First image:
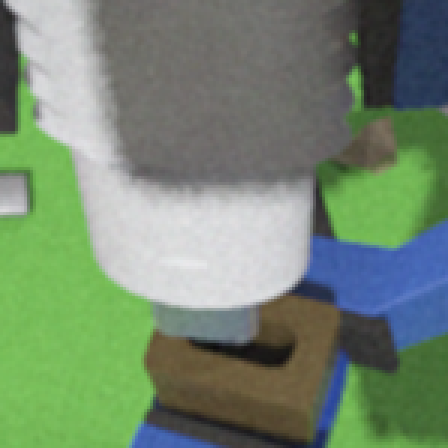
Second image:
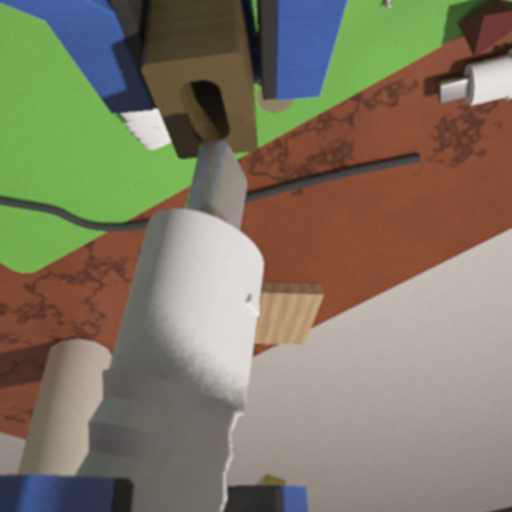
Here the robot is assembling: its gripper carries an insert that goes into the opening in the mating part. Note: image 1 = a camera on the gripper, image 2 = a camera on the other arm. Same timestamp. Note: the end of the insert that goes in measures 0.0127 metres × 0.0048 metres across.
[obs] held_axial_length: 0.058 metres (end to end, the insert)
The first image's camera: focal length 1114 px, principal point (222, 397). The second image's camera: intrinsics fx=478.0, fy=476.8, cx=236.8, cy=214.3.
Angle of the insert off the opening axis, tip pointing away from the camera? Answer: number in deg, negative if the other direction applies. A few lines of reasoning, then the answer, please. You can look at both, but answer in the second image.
If it were straight, the insert would be seen about 53° from end-on
It's seen about 55° from end-on
Its back end leans 55 - 53 = 2° further from the camera, so its tip points nearer to the camera
Answer: -2
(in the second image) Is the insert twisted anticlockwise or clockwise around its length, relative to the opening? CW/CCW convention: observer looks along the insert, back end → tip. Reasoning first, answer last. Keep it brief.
Across its tip, its midline runs from (211, 165) to (238, 163)
Matched to the opening, that would run from (211, 163) to (238, 164)
So it's rolled about 9° anticlockwise
Answer: Anticlockwise
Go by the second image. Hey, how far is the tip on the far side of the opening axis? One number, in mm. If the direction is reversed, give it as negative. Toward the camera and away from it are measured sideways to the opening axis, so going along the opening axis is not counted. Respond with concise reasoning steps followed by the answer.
The second image: tip at (224, 164), opening at (206, 113)
The first image: tip at (206, 323), opening at (241, 337)
Let g be the gap along the axis, d the offset away from the second image's camera, and s the offset to the right in the second image
s ≈ 3.0 mm
In the second image it looks 8.0 mm out along the axis: 0.73 g + 0.68 d - 0.02 s = 8.0
In the first image it looks -3.9 mm across the axis (right is positive): -0.8 d - 0.6 s = -3.9
Solving: g = 8.6 mm, d = 2.6 mm
Answer: 2.6
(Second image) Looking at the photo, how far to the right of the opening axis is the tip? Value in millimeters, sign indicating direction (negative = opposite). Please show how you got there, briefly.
Tip at (224, 164), opening at (206, 113)
Gap along the axis ≈ 8.5 mm
Pushed straight in, it lands at (224, 124)
Its miss has a component of 18.0 px to the right
Scale that way ≈ 5.98 px/mm
Offset = 18.0 / 5.98 = 3.0 mm
Answer: 3.0
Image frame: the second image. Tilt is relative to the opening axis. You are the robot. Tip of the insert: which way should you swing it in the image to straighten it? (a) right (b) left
b
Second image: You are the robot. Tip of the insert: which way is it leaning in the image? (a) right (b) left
a
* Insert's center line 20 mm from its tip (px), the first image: (198, 224)
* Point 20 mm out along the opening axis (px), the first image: (229, 272)
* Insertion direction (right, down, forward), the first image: [0.08, 0.32, 0.94]
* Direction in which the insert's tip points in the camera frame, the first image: [0.03, 0.47, 0.88]
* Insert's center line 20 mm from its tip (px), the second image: (202, 279)
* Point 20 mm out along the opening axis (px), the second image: (205, 217)
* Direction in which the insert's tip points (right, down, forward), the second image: [0.14, -0.86, 0.49]
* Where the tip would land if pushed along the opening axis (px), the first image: (212, 348)
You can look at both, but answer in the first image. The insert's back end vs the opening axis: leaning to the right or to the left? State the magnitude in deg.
5° right
